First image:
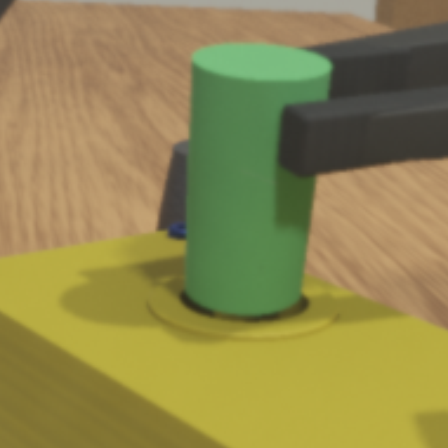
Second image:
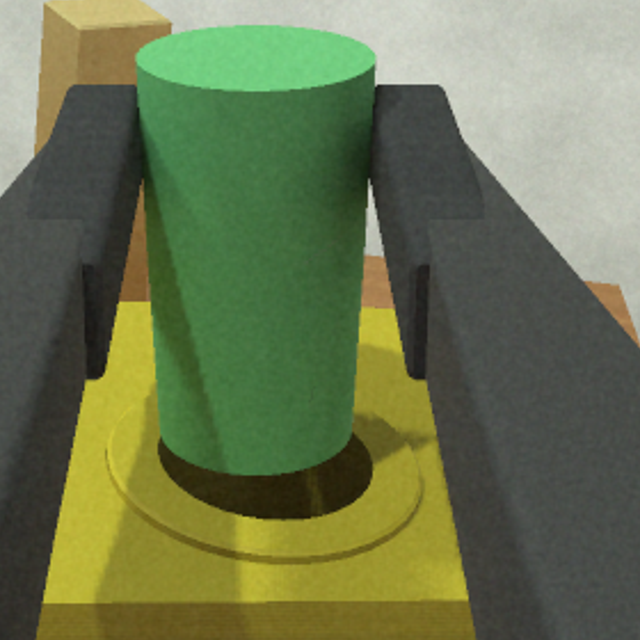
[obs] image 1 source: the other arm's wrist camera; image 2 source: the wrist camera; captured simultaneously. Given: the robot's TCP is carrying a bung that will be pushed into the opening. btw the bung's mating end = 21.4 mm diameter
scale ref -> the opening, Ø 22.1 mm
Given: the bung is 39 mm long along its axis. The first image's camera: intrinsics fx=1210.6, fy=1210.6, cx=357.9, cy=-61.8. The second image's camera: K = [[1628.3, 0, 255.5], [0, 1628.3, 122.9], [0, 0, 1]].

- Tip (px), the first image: [243, 287]
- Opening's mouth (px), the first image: [244, 299]
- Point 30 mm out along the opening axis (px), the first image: [257, 123]
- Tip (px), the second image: [255, 425]
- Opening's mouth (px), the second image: [265, 455]
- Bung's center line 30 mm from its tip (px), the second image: [255, 147]
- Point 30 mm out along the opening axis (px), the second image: [300, 187]
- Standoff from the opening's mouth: 2.6 mm
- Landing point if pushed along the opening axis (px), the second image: [253, 447]
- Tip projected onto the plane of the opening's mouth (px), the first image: [242, 302]

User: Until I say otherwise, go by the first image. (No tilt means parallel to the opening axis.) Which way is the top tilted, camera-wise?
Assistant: Toward the camera.

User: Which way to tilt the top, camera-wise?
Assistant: Away from the camera.

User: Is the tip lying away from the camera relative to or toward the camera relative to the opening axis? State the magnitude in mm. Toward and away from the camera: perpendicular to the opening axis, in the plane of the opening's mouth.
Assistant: Toward, 1.8 mm

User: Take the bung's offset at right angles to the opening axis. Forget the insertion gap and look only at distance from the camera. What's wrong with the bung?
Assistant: Too close to the camera.

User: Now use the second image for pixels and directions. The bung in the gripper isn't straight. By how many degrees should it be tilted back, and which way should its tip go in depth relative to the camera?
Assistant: 3°, tip away from the camera

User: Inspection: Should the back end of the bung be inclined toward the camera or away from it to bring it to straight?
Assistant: The back end should be inclined 3° toward the camera.
